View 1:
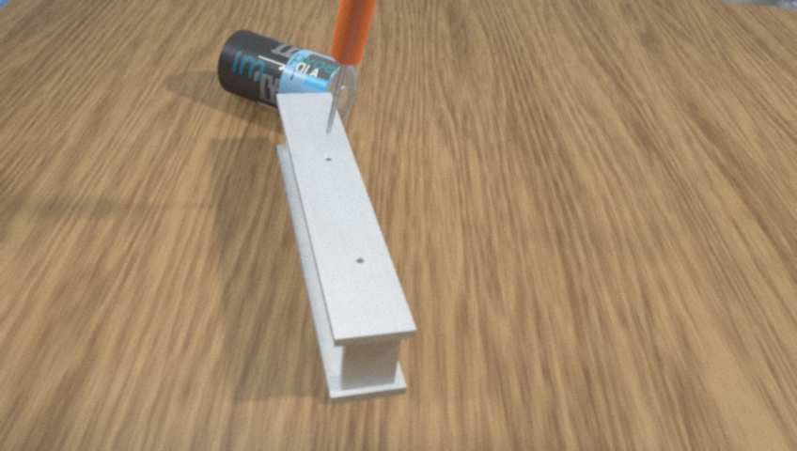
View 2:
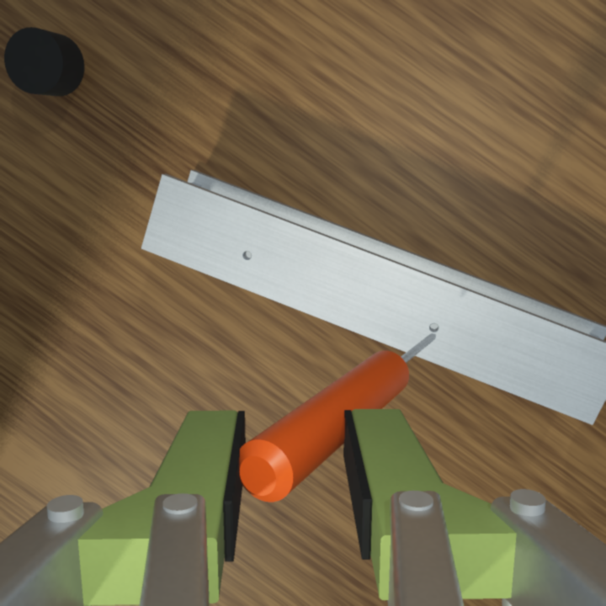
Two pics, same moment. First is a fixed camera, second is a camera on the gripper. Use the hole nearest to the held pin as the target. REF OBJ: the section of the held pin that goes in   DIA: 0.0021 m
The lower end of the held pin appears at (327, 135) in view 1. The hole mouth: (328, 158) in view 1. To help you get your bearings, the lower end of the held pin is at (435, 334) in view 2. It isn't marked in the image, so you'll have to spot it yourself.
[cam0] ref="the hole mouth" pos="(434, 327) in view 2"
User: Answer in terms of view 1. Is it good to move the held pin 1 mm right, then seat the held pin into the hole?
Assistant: No. Swing the held pin's rear end 7.4 degrees left and 14.4 degrees away from the camera, pivoting on its leading end. Then make that move, and guide it straight in.
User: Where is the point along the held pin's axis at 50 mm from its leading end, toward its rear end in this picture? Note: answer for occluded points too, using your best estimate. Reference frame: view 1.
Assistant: (351, 29)
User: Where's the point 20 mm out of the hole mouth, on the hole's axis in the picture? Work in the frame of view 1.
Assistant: (330, 113)
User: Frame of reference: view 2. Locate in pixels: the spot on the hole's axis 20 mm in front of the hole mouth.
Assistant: (433, 346)
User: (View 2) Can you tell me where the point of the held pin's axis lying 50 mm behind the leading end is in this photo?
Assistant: (370, 385)
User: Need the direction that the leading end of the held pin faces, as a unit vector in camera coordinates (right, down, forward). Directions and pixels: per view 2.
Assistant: [0.44, -0.20, 0.87]
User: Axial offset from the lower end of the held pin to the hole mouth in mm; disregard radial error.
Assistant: 10 mm
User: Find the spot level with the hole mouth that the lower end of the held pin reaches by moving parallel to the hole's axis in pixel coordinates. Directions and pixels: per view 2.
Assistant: (435, 325)
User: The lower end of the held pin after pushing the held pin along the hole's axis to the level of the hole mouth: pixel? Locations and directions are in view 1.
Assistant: (326, 158)
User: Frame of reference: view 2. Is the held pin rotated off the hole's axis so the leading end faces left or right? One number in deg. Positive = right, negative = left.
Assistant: 16.1
